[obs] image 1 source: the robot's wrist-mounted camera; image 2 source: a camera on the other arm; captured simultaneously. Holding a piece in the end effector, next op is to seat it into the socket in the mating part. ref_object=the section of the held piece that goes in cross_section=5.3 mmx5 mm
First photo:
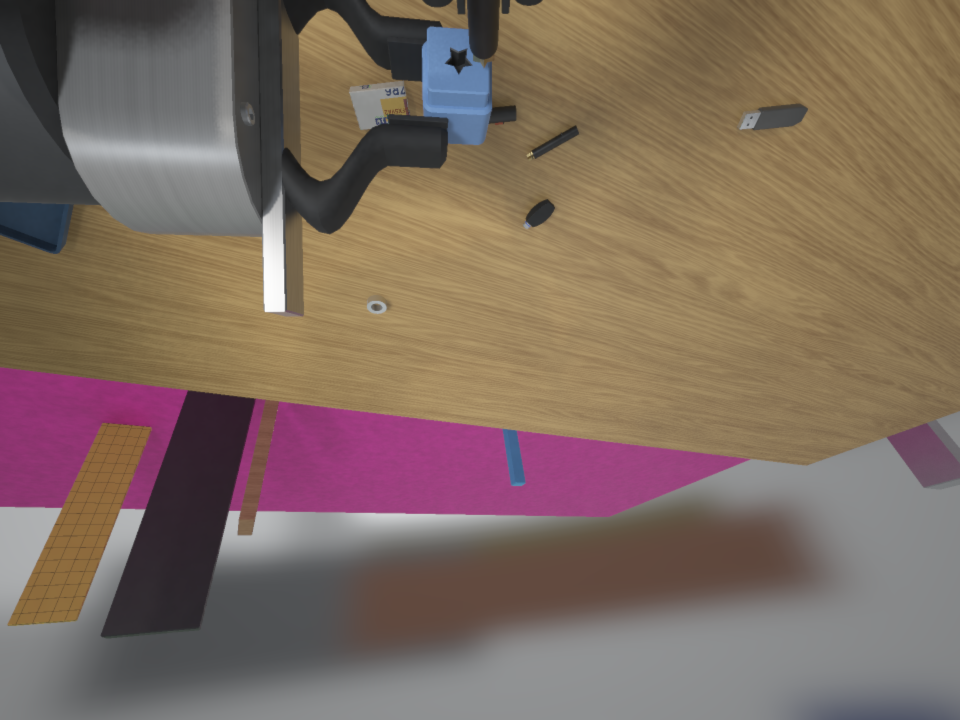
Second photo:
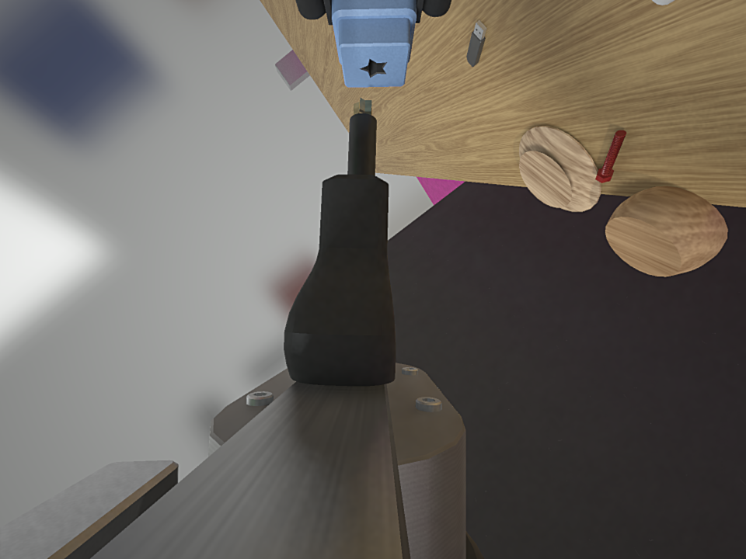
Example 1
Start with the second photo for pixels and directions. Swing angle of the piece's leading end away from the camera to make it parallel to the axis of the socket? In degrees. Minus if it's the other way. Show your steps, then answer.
If it were straight, the piece would be seen about 61° from end-on
It's seen about 55° from end-on
Its tail end leans 61 - 55 = 6° toward the camera, so its leading end points away from the camera
So: -6

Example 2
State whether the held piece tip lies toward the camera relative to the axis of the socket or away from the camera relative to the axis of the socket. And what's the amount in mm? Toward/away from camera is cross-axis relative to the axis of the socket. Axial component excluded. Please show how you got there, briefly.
The second photo: leading end at (363, 103), socket at (374, 68)
The first photo: leading end at (483, 57), socket at (458, 59)
Let g be the gap along the axis, d the offset away from the second photo's camera, and s the offset to the right in the second photo
s ≈ -2.9 mm
In the second photo it looks 7.9 mm out along the axis: 0.83 g + 0.55 d + 0.01 s = 7.9
In the first photo it looks 6.1 mm across the axis (right is positive): 1.0 d - 0.06 s = 6.1
Solving: g = 5.6 mm, d = 5.9 mm
So: away, 5.9 mm

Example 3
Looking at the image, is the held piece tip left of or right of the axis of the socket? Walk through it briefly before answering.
Leading end at (363, 103), socket at (374, 68)
Gap along the axis ≈ 5.6 mm
Pushed straight in, it lands at (363, 83)
Its miss has a component of 11.2 px left
Scale that way ≈ 3.8 px/mm
Offset = 11.2 / 3.8 = 2.9 mm
So: left

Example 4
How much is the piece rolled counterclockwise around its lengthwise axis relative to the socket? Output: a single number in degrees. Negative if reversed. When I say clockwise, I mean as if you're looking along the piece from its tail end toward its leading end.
1

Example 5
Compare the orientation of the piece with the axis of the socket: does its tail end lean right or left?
left

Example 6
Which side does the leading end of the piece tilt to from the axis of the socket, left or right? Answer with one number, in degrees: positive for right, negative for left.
2
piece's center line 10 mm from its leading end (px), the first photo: (483, 26)
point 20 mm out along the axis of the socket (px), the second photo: (375, 147)
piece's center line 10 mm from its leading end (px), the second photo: (362, 138)
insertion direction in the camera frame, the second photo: [-0.01, -1.00, -0.01]
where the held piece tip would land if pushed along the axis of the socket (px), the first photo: (481, 73)

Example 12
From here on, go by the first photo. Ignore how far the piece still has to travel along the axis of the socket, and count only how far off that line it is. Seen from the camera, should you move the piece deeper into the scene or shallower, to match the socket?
Deeper

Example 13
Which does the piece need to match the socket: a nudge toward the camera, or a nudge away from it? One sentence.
It needs a nudge away from the camera.

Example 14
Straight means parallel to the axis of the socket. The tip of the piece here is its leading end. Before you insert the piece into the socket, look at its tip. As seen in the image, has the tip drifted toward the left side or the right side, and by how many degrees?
The right side, 6 degrees
